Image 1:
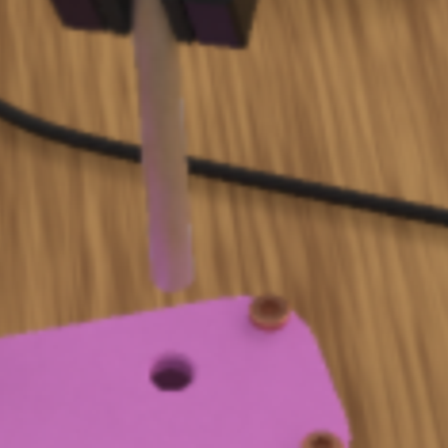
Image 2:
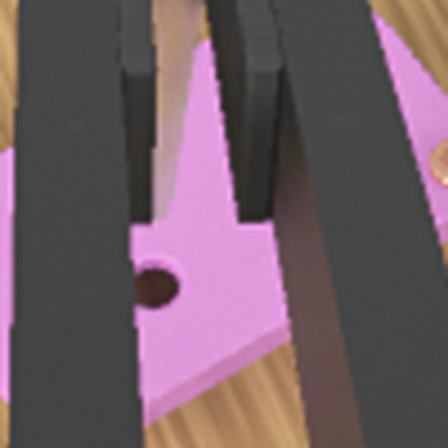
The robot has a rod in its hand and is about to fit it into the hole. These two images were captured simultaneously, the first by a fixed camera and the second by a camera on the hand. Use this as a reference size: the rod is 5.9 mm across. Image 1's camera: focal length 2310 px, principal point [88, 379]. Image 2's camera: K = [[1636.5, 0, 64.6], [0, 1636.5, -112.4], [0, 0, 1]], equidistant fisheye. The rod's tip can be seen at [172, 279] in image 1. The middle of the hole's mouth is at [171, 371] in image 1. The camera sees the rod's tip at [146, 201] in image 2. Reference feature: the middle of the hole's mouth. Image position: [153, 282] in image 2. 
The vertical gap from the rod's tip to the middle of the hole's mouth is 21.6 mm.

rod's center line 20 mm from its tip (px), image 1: [165, 174]
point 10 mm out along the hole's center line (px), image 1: [173, 328]
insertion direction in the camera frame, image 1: [0.00, 0.63, 0.77]
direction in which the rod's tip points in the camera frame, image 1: [0.08, 0.68, 0.73]
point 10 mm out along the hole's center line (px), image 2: [150, 249]
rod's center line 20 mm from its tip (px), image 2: [154, 123]
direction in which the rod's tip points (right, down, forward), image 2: [0.00, 0.55, 0.83]
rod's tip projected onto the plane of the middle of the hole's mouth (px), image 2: [154, 275]
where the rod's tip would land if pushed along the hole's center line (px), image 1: [169, 375]
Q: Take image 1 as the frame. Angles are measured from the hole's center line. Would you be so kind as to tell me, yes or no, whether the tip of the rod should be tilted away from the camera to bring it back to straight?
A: Yes
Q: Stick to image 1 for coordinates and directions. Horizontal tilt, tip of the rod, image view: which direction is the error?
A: Right
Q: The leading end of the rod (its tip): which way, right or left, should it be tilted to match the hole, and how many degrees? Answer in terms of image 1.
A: Left, 4°
